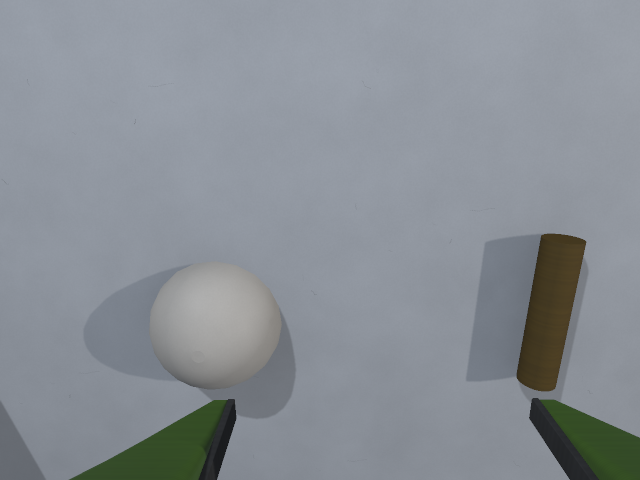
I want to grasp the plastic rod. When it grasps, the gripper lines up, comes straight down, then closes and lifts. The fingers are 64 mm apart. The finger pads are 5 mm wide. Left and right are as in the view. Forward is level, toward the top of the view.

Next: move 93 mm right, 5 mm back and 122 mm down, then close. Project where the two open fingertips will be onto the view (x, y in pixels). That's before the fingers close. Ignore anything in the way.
(473, 256) and (602, 254)

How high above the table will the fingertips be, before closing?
9 mm

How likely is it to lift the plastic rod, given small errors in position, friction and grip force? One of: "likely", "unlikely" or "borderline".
likely
